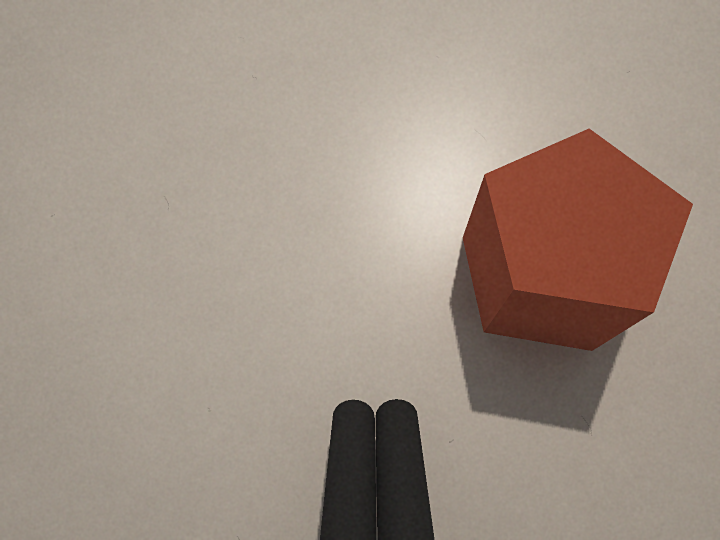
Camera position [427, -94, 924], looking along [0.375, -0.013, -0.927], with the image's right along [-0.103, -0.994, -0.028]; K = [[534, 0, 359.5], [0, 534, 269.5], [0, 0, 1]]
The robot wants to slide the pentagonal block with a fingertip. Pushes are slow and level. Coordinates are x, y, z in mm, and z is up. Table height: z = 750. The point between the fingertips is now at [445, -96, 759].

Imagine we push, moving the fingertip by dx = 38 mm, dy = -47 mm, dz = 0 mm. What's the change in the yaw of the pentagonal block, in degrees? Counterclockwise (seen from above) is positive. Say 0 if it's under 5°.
0
